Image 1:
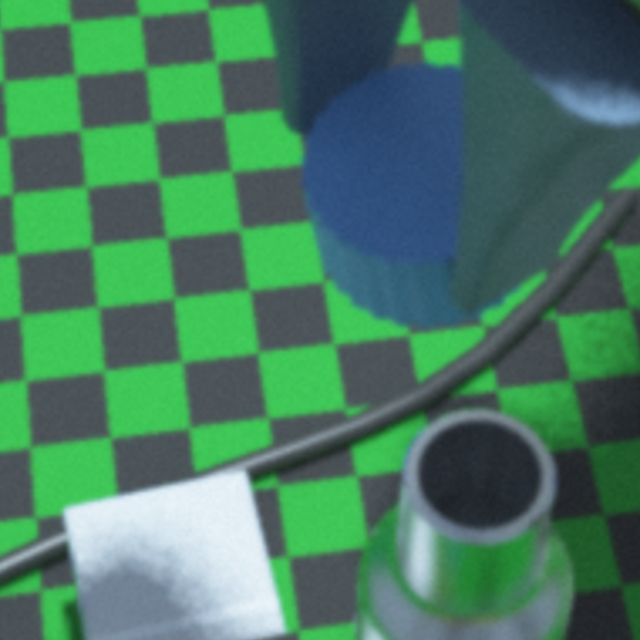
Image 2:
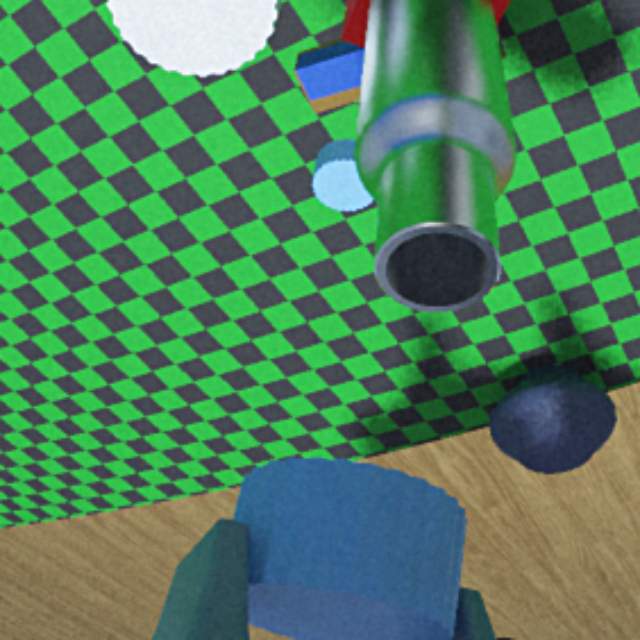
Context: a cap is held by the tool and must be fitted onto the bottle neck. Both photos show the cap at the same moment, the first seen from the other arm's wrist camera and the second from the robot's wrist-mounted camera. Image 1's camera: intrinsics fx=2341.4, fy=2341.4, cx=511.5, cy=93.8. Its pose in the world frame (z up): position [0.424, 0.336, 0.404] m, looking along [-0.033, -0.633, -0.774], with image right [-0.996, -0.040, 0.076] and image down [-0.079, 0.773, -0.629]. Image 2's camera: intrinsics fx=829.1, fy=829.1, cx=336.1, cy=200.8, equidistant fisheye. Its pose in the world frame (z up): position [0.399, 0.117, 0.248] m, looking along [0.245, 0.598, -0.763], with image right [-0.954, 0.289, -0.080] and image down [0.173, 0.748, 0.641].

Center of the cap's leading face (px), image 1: (431, 227)
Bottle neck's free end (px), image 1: (479, 473)
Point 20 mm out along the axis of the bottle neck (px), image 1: (491, 381)
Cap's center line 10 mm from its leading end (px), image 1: (423, 175)
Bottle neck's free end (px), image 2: (437, 271)
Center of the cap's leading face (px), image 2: (353, 508)
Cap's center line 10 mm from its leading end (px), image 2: (336, 595)
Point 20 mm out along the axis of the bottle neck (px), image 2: (438, 384)
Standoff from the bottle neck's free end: 40 mm
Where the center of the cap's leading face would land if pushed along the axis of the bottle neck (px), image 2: (372, 251)
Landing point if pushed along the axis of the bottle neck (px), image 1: (415, 425)
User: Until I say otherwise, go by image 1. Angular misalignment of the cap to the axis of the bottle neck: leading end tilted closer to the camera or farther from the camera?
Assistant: Farther
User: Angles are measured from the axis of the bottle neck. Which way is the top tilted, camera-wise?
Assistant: Toward the camera.
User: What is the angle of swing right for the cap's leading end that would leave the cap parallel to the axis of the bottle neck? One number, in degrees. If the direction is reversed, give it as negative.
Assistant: -7
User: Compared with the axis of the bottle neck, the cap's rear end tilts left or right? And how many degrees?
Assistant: Left, 7°
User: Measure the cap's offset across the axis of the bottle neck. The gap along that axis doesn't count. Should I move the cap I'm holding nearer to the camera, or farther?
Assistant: I should move it nearer.
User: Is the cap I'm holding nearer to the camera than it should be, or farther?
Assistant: It's farther than it should be.
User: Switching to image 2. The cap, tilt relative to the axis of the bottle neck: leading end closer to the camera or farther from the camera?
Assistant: Closer
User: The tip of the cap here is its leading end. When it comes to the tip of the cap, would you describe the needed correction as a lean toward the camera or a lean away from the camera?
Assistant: Away
